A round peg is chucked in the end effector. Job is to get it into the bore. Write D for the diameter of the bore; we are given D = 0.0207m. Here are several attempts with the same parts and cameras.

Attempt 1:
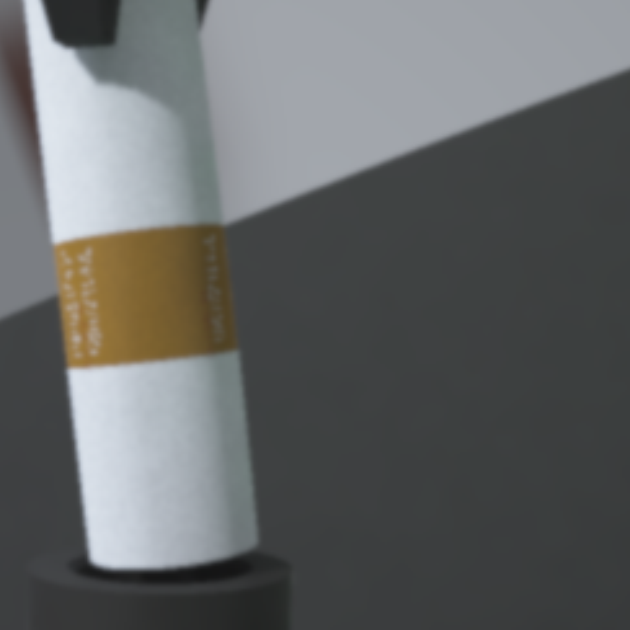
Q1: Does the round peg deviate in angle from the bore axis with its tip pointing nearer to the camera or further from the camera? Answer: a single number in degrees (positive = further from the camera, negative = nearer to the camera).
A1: +0.7
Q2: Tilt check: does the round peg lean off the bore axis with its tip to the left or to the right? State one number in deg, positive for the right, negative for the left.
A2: +6.8
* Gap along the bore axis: 2 mm

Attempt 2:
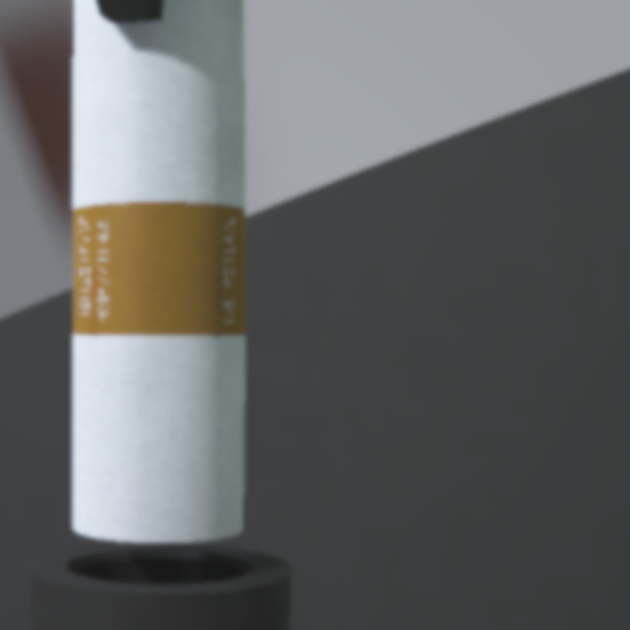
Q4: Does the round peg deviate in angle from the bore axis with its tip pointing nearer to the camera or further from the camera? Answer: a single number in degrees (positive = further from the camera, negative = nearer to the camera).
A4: +0.2
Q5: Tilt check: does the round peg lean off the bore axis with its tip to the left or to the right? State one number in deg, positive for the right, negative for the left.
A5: +0.1
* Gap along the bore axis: 5 mm
